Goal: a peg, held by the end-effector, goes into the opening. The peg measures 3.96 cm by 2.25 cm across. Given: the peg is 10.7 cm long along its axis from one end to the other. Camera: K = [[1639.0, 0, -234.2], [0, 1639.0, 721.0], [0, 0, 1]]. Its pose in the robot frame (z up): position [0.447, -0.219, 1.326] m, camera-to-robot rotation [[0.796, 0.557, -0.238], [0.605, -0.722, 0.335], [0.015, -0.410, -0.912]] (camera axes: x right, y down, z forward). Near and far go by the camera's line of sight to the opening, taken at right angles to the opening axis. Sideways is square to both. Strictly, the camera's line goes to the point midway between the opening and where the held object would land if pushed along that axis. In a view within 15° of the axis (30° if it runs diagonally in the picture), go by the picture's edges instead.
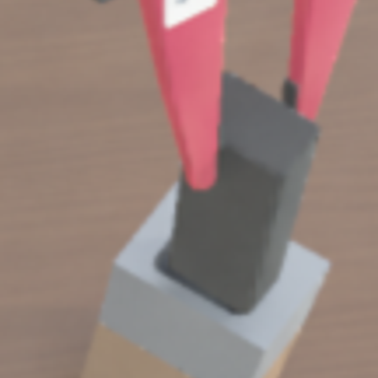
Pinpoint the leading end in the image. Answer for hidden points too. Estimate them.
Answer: (223, 269)
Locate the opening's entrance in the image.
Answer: (212, 269)
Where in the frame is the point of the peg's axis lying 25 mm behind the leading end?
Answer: (229, 239)
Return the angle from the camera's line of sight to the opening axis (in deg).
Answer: 36
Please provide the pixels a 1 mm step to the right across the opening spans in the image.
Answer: 2.6
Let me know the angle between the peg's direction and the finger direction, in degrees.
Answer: 25
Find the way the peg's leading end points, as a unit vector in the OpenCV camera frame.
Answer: [0.18, 0.19, 0.97]
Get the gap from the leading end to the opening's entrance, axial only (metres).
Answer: 0.0038
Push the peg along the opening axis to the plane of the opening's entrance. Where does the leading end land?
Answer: (221, 275)
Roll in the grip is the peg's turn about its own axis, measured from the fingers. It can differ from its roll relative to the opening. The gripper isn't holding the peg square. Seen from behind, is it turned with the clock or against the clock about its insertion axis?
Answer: It's turned against the clock.
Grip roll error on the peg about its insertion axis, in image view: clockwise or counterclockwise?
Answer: counterclockwise
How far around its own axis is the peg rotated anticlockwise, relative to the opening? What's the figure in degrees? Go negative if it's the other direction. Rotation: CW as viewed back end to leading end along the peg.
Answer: -3
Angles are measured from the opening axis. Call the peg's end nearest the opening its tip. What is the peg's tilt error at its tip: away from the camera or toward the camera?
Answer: The tip is off by 10° away from the camera.
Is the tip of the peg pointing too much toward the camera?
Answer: No
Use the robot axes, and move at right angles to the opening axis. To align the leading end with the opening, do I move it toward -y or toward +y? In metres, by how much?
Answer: 0.0004 m +y
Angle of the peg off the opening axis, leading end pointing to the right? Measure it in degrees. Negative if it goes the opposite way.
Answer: 4
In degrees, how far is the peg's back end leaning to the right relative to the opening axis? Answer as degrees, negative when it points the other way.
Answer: -4
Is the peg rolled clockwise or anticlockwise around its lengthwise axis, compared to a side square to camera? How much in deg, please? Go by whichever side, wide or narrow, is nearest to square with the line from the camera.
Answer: 26 degrees clockwise
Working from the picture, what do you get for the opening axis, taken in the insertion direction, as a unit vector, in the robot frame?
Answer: [0.00, 0.11, -0.99]
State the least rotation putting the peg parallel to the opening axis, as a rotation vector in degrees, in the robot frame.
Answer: [-11, 1, 0]
